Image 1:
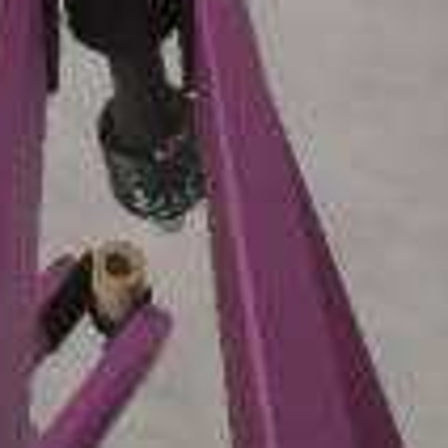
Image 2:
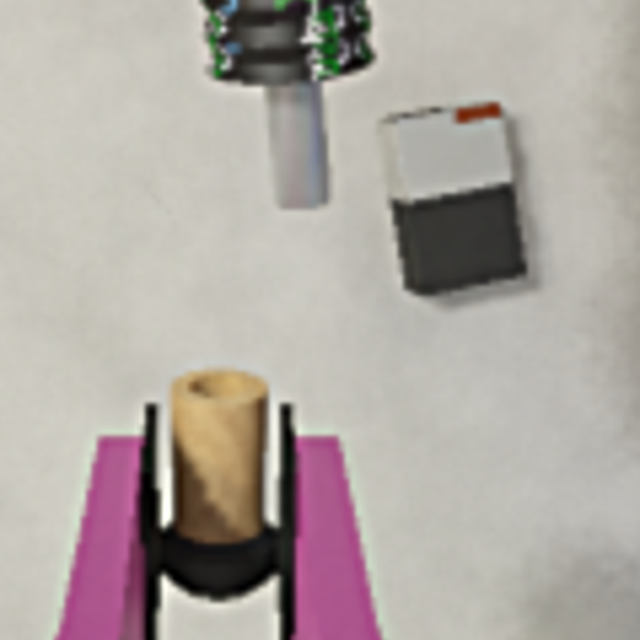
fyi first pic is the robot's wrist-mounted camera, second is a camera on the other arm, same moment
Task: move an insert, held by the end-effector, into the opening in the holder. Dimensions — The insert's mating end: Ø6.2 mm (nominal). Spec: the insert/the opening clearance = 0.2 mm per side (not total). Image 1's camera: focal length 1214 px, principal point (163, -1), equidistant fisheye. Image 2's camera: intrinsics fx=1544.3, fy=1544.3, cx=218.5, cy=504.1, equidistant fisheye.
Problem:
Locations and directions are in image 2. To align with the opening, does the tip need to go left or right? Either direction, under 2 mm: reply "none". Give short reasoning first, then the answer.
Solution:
Tip at (303, 201), opening at (219, 386)
Gap along the axis ≈ 19.8 mm
Pushed straight in, it lands at (299, 373)
Its miss has a component of 80.7 px right
Scale that way ≈ 9.11 px/mm
Offset = 80.7 / 9.11 = 8.9 mm
Final answer: Left
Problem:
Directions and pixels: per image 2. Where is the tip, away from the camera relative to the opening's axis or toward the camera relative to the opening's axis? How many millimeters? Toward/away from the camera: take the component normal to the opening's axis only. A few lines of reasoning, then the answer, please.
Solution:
Image 2: tip at (303, 201), opening at (219, 386)
Image 1: tip at (169, 221), opening at (119, 263)
Let g be the gap along the axis, d the offset away from image 2's camera, and s the offset to the right in image 2
s ≈ 8.9 mm
In image 2 it looks 19.8 mm out along the axis: 0.93 g + 0.38 d - 0.01 s = 19.8
In image 1 it looks 9.5 mm across the axis (right is positive): 0.6 d + 0.8 s = 9.5
Solving: g = 19.8 mm, d = 4.0 mm
Final answer: Away, 4.0 mm
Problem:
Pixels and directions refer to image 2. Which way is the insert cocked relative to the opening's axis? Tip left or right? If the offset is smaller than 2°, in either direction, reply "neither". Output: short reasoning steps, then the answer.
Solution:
Tip at (303, 201)
10 mm back along its center line: (295, 111)
If it were straight, that would be at (304, 109)
The difference has a component of 9.6 px left
At about 9.59 px/mm, that's 9.6 / 9.59 = 1.0 mm
Its tail end leans asin(1.0 / 10) = 6° that way, so its tip points right
Final answer: Right
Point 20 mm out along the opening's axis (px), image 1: (117, 213)
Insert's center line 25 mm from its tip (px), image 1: (153, 147)
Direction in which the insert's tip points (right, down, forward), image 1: [0.11, 0.65, 0.76]
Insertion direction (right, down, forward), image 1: [-0.01, 0.65, 0.76]
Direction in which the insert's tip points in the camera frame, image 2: [0.10, 0.86, 0.50]
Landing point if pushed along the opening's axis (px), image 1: (167, 271)
